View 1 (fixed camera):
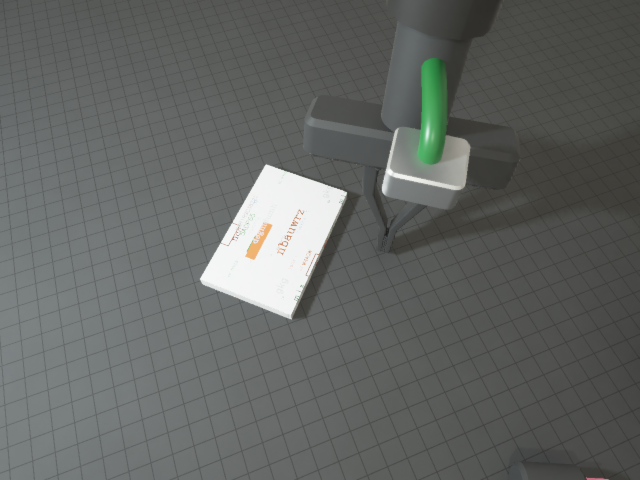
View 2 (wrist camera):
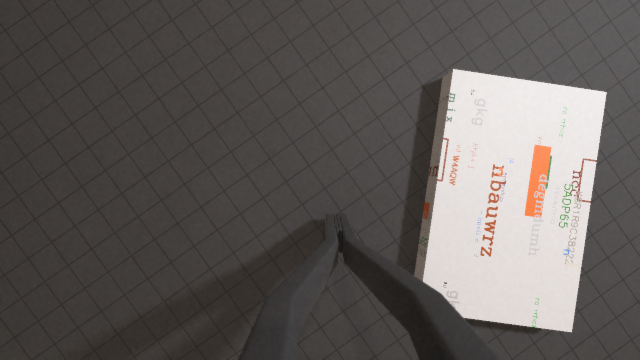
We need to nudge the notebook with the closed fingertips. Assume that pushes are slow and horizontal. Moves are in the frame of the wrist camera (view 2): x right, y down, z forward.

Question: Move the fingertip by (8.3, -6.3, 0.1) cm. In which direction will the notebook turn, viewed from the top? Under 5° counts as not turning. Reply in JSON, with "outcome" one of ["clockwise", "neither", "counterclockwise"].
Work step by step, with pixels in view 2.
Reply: The push goes from (336, 224) to (489, 106).
In view 2, it goes mostly right.
The center of mass is at (504, 200).
The push's line passes above the center of mass.
Pushing right, above the center of mass, turns it clockwise.
Answer: {"outcome": "clockwise"}
